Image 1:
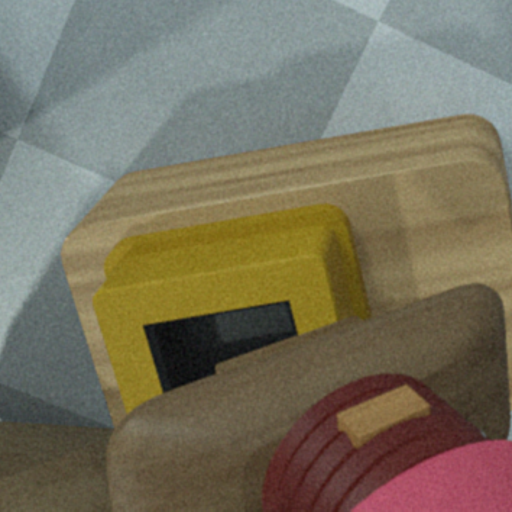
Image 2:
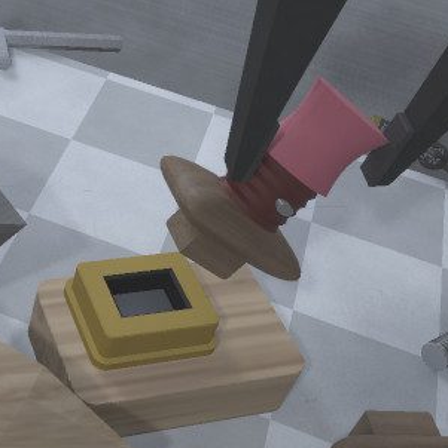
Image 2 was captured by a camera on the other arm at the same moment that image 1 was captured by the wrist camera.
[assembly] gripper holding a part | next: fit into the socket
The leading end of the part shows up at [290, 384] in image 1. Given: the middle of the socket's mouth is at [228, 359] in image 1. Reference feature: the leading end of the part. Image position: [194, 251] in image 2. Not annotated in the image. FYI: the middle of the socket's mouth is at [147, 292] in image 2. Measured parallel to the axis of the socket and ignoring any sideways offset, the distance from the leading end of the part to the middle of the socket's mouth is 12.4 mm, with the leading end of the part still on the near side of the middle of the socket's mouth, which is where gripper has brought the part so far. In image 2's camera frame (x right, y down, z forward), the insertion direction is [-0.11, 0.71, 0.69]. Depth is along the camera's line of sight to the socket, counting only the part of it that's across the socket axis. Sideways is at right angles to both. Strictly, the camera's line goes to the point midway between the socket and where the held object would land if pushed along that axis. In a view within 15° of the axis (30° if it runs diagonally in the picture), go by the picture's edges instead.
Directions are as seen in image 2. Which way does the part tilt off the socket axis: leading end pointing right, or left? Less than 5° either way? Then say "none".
Left

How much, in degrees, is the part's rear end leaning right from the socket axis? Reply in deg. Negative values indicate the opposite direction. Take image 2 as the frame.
26

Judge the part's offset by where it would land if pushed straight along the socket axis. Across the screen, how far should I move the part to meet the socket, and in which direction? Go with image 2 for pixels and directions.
8.5 mm to the left

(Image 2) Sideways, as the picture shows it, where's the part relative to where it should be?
Too far right

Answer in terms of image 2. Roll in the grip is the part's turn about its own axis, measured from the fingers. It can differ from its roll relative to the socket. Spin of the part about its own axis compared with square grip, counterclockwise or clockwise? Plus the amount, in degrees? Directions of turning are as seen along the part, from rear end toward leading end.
Counterclockwise, 2°

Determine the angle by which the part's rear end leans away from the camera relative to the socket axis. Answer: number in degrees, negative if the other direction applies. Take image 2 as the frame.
24

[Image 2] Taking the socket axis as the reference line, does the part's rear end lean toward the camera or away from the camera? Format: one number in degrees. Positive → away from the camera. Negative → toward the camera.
24

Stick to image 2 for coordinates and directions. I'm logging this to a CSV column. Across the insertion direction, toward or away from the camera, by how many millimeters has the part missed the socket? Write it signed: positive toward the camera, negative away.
-9.9

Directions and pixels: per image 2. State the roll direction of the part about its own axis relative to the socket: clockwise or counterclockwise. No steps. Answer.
Clockwise
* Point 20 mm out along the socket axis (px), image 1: [187, 459]
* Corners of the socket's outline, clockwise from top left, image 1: [150, 329], [284, 306], [305, 388], [174, 410]
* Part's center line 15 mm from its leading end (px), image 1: [338, 438]
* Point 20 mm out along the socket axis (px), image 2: [164, 245]
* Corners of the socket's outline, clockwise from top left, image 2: [106, 278], [170, 270], [188, 306], [123, 314]
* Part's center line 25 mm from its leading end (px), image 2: [259, 194]
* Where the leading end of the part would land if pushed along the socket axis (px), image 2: [183, 280]
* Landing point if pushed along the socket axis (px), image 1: [307, 329]
